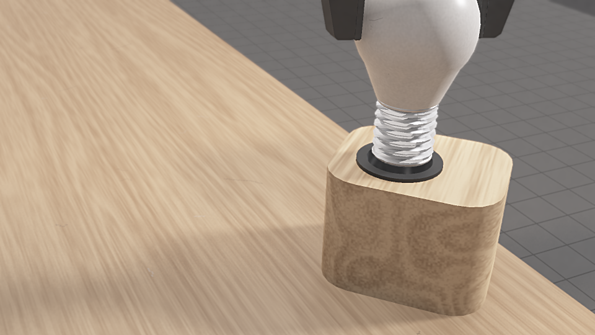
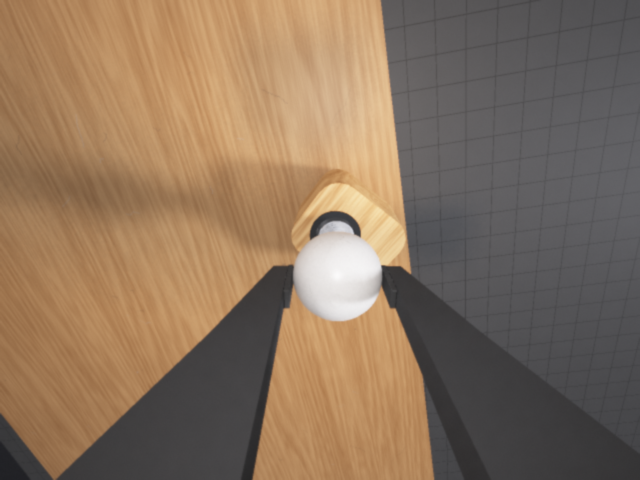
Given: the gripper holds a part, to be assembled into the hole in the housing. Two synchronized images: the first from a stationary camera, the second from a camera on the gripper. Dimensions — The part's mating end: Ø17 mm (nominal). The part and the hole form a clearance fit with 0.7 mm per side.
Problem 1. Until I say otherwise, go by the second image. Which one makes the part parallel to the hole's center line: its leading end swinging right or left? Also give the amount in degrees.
0°
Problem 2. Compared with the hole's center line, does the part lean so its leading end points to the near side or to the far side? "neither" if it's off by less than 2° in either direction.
neither
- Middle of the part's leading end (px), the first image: [401, 154]
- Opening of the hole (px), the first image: [399, 158]
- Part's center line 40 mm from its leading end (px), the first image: [417, 12]
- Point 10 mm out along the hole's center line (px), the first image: [403, 125]
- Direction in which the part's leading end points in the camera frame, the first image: [-0.03, 0.89, 0.46]
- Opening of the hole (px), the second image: [335, 236]
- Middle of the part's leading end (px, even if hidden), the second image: [336, 237]
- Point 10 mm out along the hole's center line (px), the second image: [335, 244]
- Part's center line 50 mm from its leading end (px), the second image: [337, 295]
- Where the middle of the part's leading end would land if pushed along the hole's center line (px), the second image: [336, 236]
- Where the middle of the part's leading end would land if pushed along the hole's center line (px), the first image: [401, 158]
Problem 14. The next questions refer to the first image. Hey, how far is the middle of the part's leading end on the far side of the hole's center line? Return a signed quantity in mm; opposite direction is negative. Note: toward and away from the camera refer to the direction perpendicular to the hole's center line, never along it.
+0.3
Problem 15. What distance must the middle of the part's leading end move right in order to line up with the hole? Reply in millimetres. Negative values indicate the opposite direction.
-0.5
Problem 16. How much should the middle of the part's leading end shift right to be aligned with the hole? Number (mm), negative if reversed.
-0.5
